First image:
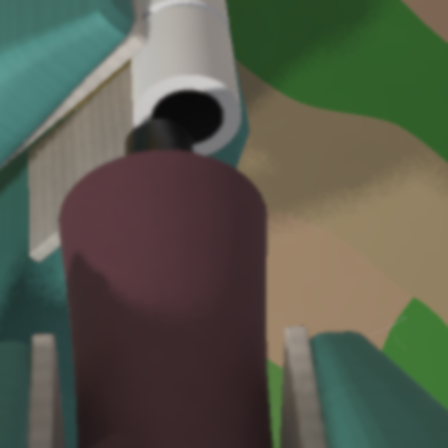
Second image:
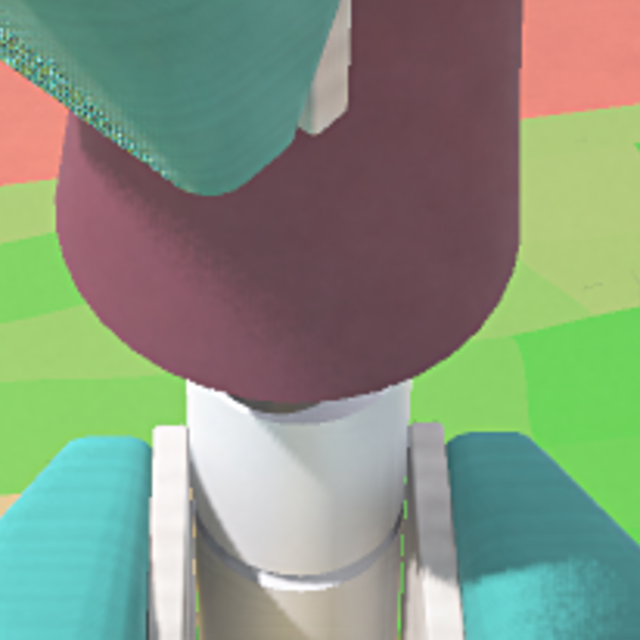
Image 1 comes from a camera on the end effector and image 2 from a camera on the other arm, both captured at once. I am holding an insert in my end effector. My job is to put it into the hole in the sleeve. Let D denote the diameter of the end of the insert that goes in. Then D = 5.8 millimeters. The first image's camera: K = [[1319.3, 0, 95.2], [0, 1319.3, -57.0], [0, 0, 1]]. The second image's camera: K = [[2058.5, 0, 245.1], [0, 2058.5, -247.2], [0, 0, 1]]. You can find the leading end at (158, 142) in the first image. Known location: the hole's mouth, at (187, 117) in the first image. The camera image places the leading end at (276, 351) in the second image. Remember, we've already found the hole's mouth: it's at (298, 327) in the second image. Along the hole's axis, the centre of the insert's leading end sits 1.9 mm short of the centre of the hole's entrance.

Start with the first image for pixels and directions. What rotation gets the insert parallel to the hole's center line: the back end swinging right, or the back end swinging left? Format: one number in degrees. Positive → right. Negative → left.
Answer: 0

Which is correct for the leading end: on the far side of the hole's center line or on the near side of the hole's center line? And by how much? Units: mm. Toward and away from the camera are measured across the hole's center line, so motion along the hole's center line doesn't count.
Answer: Far side, 1.0 mm

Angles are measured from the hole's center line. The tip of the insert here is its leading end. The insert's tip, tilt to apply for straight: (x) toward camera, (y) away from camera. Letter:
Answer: y

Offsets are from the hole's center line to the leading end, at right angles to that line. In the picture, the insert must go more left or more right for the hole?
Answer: More right

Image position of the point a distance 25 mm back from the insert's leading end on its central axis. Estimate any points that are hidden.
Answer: (172, 399)

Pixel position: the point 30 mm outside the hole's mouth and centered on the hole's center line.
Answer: (213, 411)

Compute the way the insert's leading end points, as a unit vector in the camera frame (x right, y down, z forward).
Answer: [0.00, -0.60, 0.80]

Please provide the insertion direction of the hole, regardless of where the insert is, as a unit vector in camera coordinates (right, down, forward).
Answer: [0.00, -0.54, 0.84]

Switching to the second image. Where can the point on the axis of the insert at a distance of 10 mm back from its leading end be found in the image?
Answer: (289, 182)

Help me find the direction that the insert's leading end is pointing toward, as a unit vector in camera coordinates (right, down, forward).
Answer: [-0.04, 0.78, 0.62]

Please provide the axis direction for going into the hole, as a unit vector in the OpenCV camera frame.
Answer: [0.01, 0.81, 0.59]

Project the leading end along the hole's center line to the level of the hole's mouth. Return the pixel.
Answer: (277, 382)

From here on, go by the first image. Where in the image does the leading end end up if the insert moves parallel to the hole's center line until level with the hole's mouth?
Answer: (157, 128)

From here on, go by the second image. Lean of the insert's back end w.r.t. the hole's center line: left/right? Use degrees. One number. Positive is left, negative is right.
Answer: -3

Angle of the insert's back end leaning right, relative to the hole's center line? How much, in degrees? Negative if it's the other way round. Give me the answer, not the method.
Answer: 3
